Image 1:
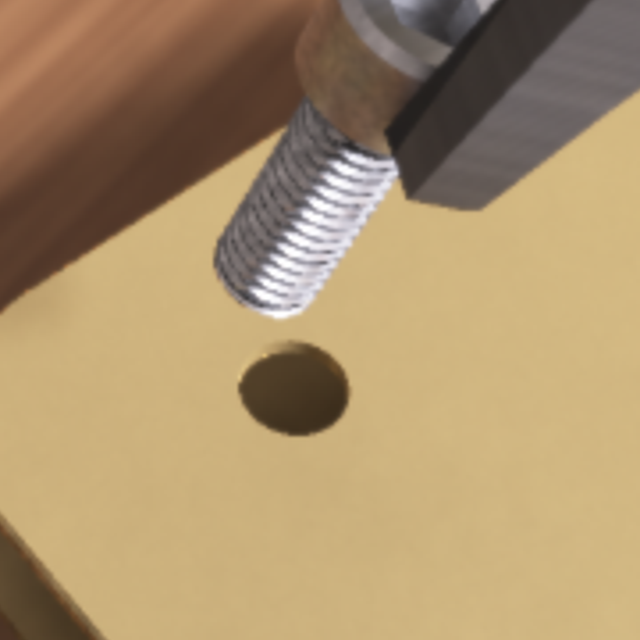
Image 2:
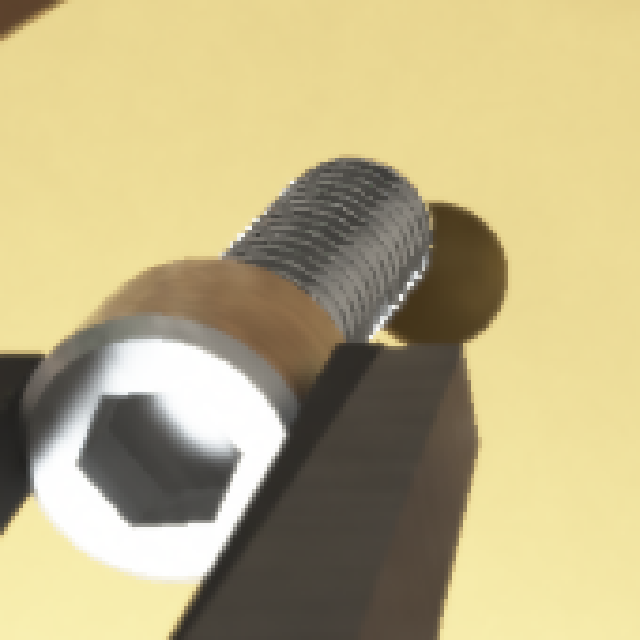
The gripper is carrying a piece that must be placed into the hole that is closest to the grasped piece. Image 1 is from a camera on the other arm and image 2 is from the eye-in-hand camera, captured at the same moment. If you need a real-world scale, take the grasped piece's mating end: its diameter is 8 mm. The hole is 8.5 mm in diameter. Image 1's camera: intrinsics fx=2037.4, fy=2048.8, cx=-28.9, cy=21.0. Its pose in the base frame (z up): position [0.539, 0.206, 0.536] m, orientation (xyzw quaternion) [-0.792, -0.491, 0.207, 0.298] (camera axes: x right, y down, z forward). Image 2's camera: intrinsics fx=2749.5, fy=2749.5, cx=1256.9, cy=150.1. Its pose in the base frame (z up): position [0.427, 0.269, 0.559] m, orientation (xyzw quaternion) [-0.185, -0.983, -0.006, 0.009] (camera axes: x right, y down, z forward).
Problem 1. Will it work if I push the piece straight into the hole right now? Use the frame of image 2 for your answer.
Not yet. Tilt the piece's tail end 18 degrees up in the image and 3 degrees toward the camera, pivoting on its tip. Move the piece 3.3 mm down in the image and 0.8 mm away from the camera. Then slide it straight in.
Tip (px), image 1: (262, 273)
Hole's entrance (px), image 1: (293, 387)
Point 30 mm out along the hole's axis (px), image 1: (331, 138)
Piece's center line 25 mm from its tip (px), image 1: (412, 42)
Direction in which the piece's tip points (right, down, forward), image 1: [-0.28, 0.66, 0.69]
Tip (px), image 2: (359, 225)
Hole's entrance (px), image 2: (433, 275)
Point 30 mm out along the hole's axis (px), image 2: (252, 311)
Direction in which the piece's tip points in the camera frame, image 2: [-0.02, -0.32, 0.95]
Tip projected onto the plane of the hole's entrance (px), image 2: (439, 215)
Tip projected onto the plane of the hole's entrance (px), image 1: (248, 387)
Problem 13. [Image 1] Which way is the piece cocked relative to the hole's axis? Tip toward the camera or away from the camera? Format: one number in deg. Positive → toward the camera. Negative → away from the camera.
5
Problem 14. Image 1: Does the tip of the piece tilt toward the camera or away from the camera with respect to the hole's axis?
Toward
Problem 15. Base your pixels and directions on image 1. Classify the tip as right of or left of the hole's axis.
Left
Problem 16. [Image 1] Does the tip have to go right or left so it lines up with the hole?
Right
